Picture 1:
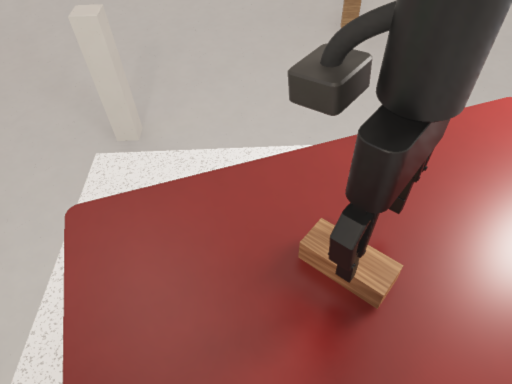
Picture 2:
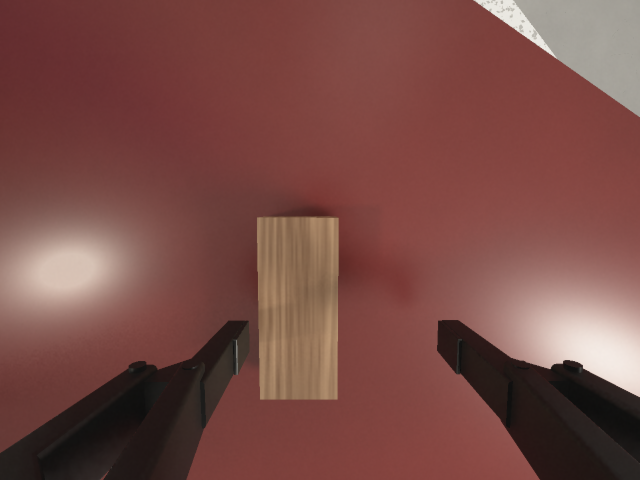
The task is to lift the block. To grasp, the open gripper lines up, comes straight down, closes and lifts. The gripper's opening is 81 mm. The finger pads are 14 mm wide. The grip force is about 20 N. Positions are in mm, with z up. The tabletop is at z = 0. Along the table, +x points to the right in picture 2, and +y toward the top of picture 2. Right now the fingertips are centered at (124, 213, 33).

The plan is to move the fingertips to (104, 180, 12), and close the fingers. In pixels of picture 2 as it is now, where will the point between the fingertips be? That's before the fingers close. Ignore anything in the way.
(301, 382)

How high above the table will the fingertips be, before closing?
12 mm

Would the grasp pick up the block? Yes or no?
Yes

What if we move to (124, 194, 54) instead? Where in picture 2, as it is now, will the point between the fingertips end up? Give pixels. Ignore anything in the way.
(347, 408)

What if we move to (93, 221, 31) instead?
(273, 316)

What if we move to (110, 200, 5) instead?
(312, 338)
